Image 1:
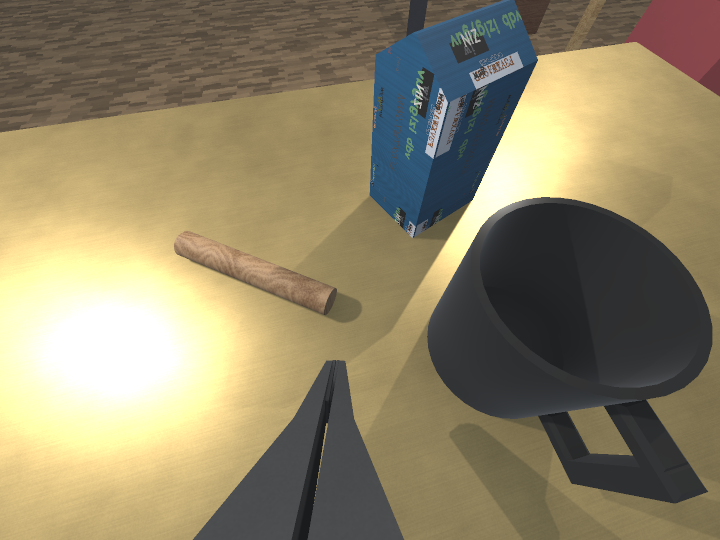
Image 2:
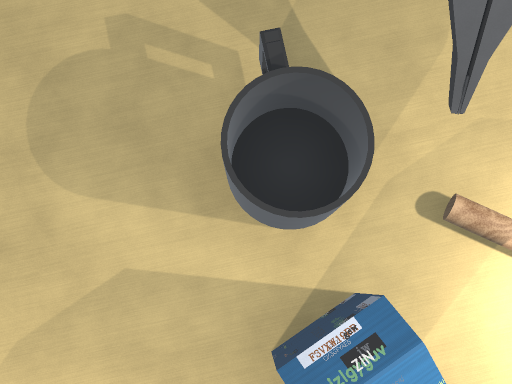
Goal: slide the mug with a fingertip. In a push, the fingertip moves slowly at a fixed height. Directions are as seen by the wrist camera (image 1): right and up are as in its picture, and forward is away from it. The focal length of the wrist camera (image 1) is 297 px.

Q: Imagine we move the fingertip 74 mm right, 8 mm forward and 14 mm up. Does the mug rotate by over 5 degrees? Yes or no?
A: No

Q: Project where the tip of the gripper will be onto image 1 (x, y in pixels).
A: (506, 331)

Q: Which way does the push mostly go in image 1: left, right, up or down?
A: right

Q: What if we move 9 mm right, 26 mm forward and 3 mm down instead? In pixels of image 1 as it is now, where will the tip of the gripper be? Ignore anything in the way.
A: (358, 358)

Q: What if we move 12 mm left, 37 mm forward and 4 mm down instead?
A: (319, 354)
